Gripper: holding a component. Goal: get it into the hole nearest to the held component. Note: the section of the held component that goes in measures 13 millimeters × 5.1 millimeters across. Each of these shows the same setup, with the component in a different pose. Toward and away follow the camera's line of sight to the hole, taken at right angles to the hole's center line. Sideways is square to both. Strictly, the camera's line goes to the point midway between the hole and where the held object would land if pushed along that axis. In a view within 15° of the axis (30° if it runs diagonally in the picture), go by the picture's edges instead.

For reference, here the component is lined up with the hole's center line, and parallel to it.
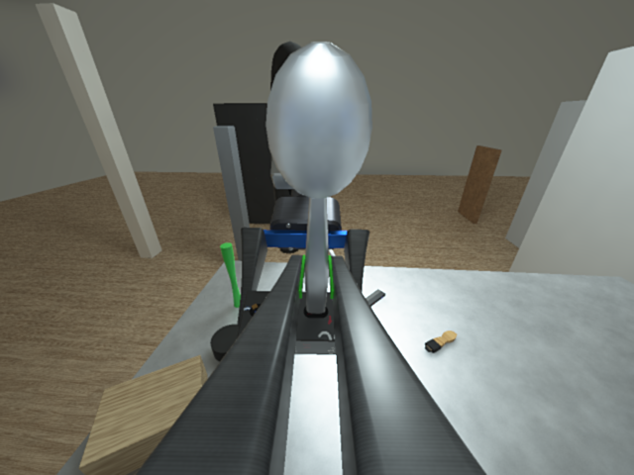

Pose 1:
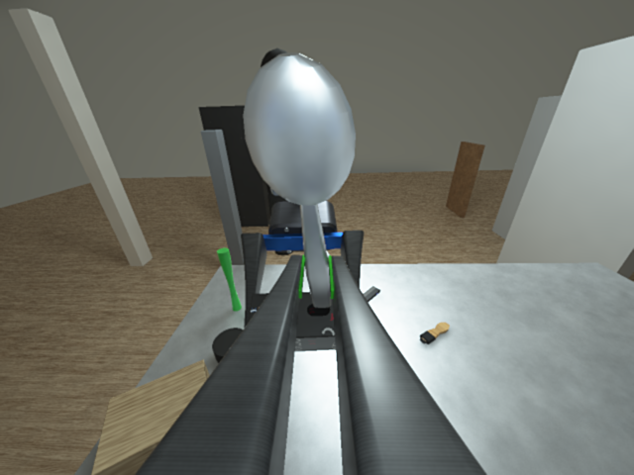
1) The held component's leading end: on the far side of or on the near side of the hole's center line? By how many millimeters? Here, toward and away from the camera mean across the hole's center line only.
1 mm to the near side

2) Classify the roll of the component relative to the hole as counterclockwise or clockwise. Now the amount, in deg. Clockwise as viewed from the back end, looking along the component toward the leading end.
3° clockwise

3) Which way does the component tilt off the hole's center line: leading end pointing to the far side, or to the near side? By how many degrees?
4° to the far side

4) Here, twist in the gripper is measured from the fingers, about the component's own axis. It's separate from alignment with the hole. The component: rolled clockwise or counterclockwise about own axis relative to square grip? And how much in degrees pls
0°
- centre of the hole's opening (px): (318, 309)
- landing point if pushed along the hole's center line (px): (322, 310)
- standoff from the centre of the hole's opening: 11 mm

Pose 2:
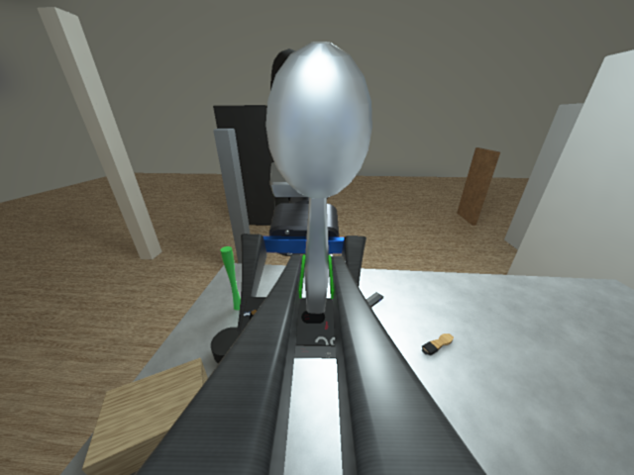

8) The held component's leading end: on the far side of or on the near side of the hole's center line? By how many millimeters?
1 mm to the far side

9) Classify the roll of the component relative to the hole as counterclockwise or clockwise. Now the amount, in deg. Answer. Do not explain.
0°

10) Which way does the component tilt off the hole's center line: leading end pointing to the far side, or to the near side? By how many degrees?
0°

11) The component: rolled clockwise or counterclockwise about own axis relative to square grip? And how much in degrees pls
0°
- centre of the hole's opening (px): (313, 316)
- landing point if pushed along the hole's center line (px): (315, 315)
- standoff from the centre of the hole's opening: 9 mm

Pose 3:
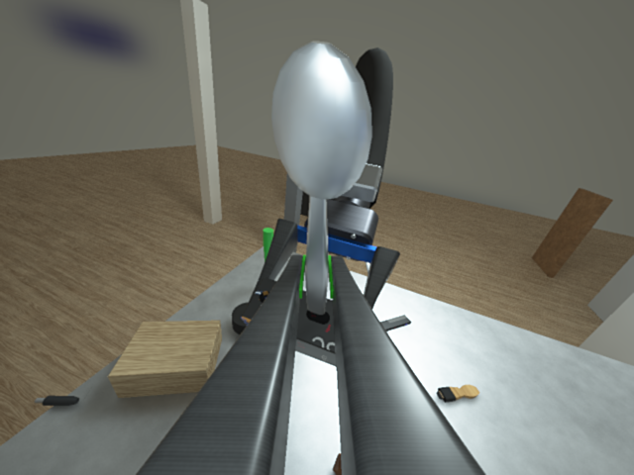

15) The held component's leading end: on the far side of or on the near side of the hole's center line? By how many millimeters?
1 mm to the far side

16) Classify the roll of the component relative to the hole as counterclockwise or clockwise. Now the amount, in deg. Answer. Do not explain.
0°

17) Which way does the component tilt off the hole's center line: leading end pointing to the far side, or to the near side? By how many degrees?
0°

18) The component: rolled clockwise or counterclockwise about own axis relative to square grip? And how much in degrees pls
19° clockwise
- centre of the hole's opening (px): (318, 315)
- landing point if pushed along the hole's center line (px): (316, 313)
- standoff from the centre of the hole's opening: 5 mm

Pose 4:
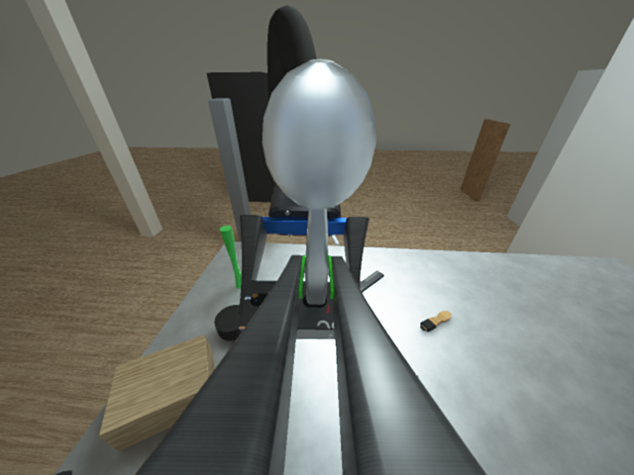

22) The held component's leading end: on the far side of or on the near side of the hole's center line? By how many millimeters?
1 mm to the near side

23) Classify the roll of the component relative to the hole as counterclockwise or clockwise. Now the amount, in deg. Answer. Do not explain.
0°

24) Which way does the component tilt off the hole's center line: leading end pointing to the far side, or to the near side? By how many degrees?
0°

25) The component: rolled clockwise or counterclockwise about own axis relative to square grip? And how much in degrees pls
0°
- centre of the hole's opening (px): (314, 300)
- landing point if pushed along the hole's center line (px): (316, 302)
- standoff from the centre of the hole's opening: 0 mm

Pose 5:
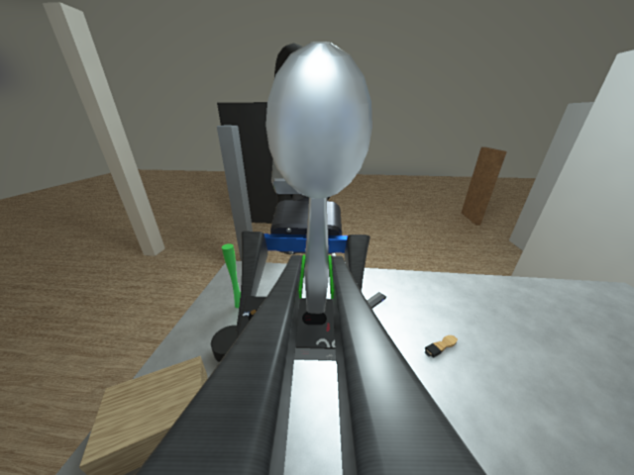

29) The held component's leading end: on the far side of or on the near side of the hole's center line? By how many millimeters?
4 mm to the far side

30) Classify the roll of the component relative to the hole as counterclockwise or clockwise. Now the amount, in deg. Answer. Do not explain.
1° counterclockwise

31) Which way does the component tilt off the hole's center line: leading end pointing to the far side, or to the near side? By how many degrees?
0°

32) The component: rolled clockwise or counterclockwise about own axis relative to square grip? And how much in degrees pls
0°
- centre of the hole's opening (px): (314, 318)
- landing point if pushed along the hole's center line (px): (315, 312)
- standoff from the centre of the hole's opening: 3 mm

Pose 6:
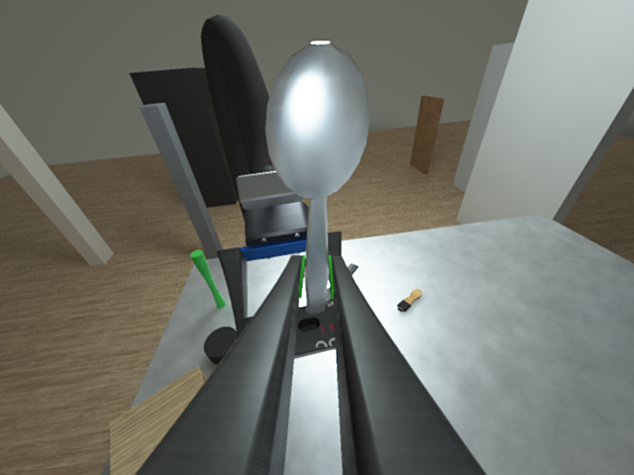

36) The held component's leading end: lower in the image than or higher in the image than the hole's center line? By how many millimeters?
4 mm higher

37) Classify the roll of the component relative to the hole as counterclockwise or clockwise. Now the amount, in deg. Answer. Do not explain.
1° clockwise

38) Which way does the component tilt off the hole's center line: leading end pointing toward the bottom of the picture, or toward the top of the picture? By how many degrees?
8° down

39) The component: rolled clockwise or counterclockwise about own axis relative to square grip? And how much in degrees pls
12° counterclockwise
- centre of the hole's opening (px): (309, 324)
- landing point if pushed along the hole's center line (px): (314, 318)

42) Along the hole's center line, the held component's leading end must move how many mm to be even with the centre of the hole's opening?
Hard to tell when looking along the axis: roughly 24 to 44 mm. A look from the side would help.

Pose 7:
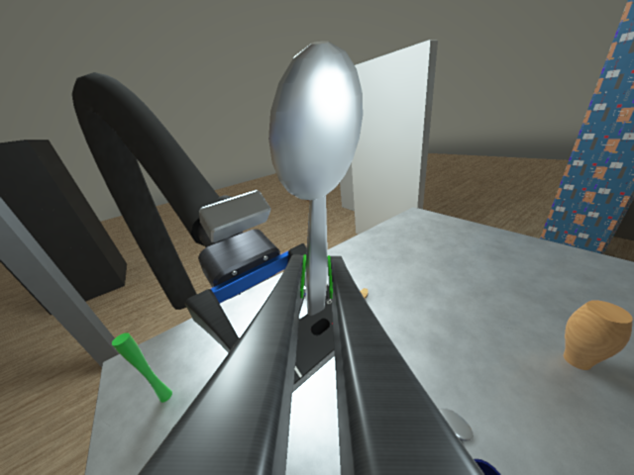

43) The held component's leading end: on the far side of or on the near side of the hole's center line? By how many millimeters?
4 mm to the near side

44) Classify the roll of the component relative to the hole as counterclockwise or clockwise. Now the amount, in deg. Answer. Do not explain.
11° clockwise

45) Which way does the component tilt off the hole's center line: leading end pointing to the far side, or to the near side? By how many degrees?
8° to the far side

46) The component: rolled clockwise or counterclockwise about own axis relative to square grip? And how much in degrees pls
29° counterclockwise
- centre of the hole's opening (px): (320, 326)
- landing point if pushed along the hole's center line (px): (310, 327)
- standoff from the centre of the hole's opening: 28 mm
